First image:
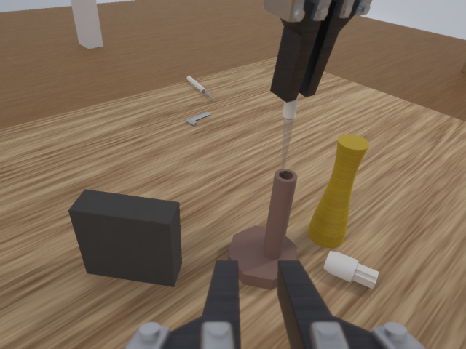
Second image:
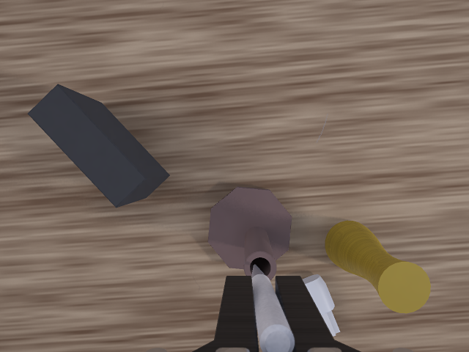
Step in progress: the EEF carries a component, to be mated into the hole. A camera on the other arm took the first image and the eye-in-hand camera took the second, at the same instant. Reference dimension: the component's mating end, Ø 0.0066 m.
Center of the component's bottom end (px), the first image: (282, 172)
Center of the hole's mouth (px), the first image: (286, 175)
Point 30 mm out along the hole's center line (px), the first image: (293, 132)
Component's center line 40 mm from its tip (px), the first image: (289, 110)
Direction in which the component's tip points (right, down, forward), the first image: [-0.03, 0.85, 0.52]
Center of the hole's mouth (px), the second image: (260, 267)
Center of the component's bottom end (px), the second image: (254, 266)
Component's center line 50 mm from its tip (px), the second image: (263, 294)
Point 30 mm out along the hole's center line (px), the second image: (263, 289)
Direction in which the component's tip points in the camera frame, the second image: [0.00, 0.05, 1.00]
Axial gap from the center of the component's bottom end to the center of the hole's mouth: 2.1 mm
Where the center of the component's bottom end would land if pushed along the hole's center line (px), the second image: (254, 264)
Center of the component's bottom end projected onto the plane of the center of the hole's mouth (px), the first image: (281, 175)
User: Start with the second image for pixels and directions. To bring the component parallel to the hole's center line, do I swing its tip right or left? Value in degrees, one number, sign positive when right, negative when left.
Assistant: 2
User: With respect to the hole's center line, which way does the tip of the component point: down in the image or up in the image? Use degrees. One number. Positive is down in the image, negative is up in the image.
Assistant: 5
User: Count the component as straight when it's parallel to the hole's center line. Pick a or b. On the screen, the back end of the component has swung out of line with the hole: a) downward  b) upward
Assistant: b
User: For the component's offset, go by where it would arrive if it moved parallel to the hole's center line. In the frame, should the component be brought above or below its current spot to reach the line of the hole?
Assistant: Below
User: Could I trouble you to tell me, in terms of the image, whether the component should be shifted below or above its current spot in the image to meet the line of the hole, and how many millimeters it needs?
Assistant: Below, 1.3 mm
